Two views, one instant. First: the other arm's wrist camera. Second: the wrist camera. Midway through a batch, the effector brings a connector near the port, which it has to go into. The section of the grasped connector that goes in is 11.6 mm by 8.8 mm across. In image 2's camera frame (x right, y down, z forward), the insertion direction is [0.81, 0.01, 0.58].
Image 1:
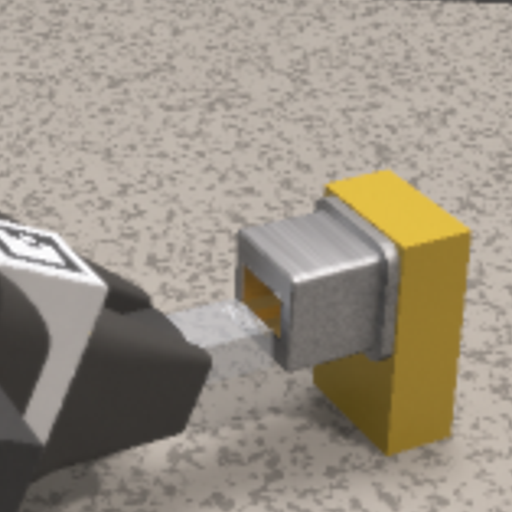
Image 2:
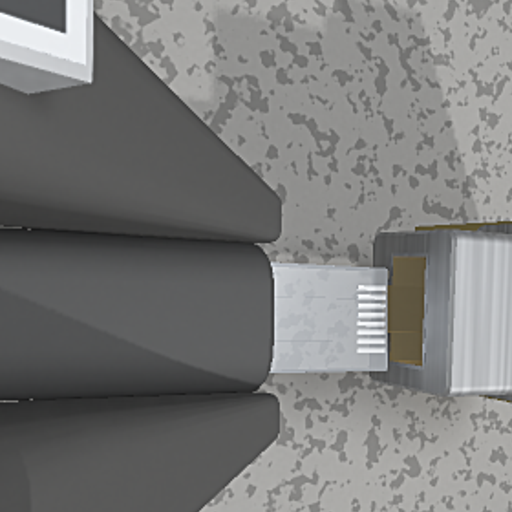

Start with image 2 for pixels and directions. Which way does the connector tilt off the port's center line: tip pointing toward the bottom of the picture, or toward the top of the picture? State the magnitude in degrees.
0°
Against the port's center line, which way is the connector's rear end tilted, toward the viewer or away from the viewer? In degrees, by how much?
0°
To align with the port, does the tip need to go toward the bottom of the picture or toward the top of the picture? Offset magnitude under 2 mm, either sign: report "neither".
neither
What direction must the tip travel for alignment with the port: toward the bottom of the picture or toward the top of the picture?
Up
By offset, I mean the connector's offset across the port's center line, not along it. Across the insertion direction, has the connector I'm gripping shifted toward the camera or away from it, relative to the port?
It has shifted away from the camera.
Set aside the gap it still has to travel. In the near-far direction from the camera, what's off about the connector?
It's too far from the camera.
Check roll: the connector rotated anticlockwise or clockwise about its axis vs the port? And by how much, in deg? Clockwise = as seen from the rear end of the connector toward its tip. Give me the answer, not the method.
3° anticlockwise
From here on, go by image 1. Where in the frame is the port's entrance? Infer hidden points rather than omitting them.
[261, 301]
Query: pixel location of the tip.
[255, 331]
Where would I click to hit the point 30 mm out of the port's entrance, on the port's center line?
[90, 345]
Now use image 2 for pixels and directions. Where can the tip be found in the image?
[374, 319]
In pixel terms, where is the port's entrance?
[407, 310]
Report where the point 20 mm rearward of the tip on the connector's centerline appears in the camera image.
[206, 317]
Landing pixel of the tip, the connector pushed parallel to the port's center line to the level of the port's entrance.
[387, 319]
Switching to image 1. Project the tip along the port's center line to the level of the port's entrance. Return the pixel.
[264, 328]
